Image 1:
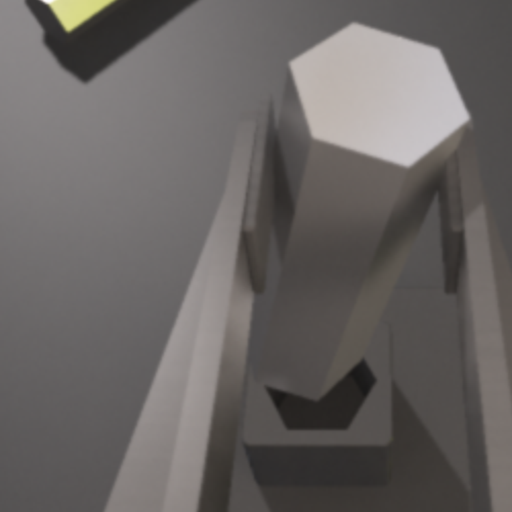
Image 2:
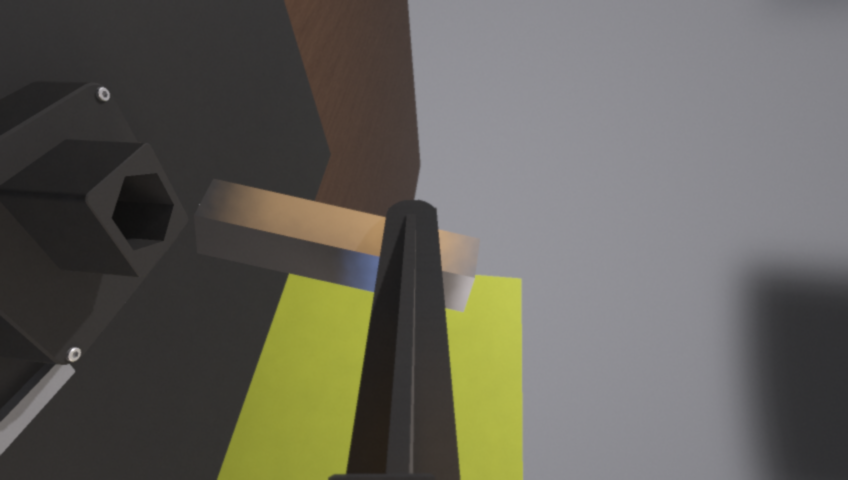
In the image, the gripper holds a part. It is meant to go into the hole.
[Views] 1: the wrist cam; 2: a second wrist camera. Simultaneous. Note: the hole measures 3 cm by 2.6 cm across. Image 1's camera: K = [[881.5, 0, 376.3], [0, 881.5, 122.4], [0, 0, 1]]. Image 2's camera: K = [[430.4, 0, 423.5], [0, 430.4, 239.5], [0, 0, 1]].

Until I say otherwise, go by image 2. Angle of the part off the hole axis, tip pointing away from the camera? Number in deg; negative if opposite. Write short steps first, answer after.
If it were straight, the part would be seen about 58° from end-on
It's seen about 65° from end-on
Its rear end leans 65 - 58 = 7° farther from the camera, so its tip points closer to the camera
So: -7
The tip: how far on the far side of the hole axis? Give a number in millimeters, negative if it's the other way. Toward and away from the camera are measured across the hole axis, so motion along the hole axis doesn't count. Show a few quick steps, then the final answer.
Image 2: tip at (215, 216), hole at (145, 210)
Image 1: tip at (301, 341), hole at (319, 380)
Let g be the gap along the axis, d the offset away from image 2's camera, and s the offset downward in image 2
s ≈ 0.3 mm
In image 2 it looks 20.3 mm out along the axis: 0.77 g + 0.63 d = 20.3
In image 1 it looks -2.9 mm across the axis (right is positive): 0.78 d + 0.62 s = -2.9
Solving: g = 29.6 mm, d = -4.0 mm
So: -4.0
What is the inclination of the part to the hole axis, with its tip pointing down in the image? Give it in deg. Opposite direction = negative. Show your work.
Tip at (215, 216)
50 mm back along its center line: (357, 248)
If it were straight, that would be at (356, 226)
The difference has a component of 22.2 px down in the image
At about 2.94 px/mm, that's 22.2 / 2.94 = 7.6 mm
Its rear end leans asin(7.6 / 50) = 9° that way, so its tip points up in the image
So: -9
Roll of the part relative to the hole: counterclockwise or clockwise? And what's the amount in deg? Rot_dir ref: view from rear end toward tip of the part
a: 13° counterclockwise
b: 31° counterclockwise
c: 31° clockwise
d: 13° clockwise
d
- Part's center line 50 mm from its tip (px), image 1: (337, 227)
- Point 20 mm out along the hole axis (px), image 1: (315, 346)
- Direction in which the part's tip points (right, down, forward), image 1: [-0.20, 0.62, 0.76]
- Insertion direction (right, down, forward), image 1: [0.00, 0.63, 0.77]
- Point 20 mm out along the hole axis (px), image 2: (197, 214)
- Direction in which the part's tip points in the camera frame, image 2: [-0.98, -0.22, -0.02]
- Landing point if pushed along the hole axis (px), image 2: (137, 211)
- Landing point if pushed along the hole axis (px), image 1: (309, 392)
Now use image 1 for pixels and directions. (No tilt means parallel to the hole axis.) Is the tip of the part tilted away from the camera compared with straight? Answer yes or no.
yes
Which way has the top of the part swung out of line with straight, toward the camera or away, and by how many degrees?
Toward the camera, 2°
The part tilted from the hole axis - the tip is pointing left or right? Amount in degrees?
Left, 11°
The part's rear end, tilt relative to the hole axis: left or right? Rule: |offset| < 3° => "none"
Right
